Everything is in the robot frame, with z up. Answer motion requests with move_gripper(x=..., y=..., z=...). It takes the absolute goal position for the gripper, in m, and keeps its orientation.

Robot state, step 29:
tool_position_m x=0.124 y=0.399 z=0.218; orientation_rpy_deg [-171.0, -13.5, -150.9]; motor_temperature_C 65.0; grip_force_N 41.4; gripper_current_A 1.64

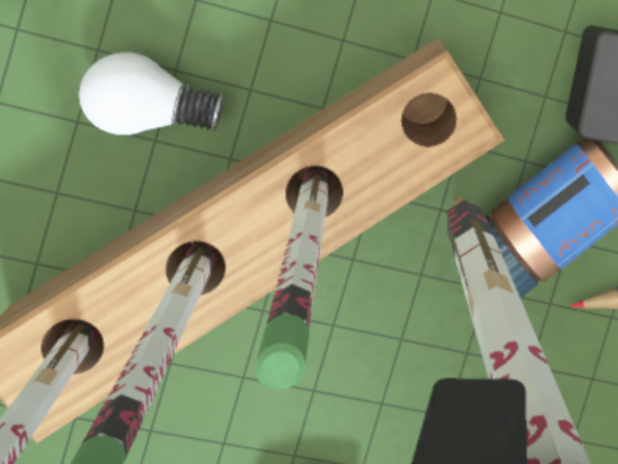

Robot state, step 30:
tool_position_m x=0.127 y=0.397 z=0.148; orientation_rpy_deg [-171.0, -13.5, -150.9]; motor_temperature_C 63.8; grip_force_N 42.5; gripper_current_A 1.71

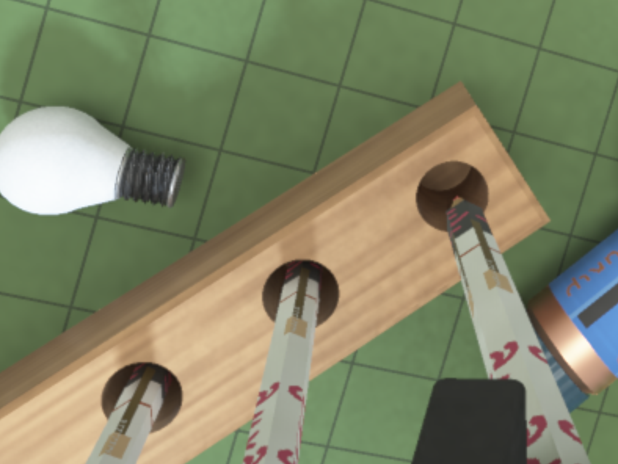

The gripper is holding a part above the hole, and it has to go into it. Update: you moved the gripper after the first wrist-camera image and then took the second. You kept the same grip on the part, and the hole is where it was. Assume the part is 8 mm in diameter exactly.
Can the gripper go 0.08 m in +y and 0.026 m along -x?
move_gripper(x=0.101, y=0.477, z=0.148)
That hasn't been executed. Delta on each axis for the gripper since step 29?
x=0.003 y=-0.002 z=-0.070
